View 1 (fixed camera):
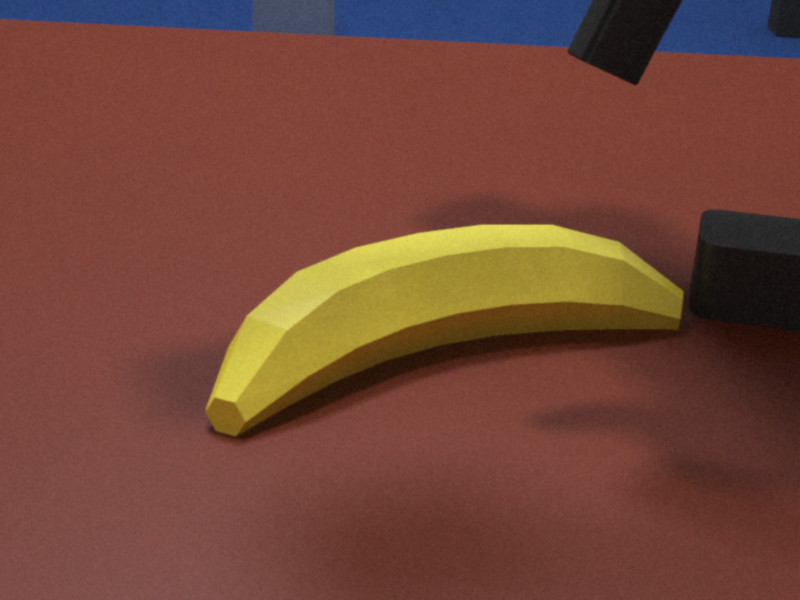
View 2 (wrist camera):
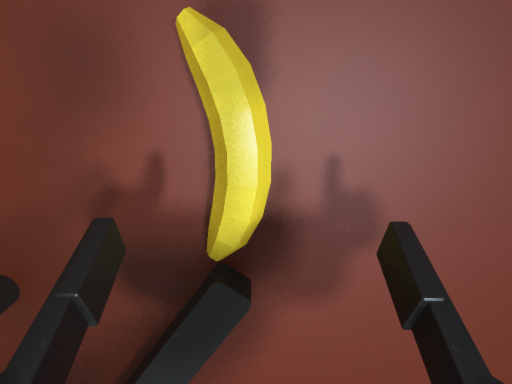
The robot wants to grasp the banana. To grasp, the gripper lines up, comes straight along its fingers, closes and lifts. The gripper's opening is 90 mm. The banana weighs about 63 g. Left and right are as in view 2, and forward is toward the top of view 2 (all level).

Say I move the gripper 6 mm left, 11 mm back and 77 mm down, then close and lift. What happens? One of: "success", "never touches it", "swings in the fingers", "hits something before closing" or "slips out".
success

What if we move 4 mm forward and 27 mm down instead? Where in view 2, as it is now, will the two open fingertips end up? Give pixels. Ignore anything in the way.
[145, 199] and [358, 202]
